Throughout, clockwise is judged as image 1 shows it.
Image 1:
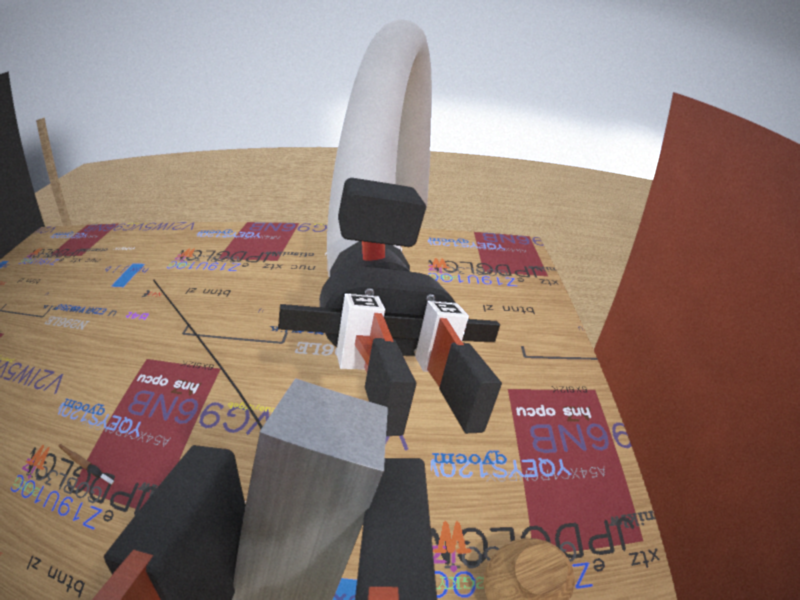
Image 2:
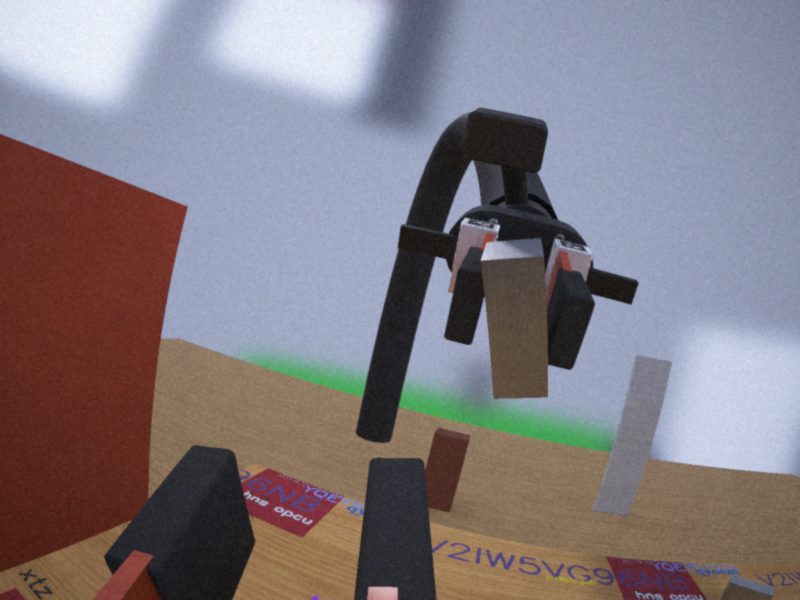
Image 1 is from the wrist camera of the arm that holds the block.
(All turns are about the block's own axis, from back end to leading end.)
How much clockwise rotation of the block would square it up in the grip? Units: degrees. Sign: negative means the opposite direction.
-18
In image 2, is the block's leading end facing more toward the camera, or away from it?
Toward
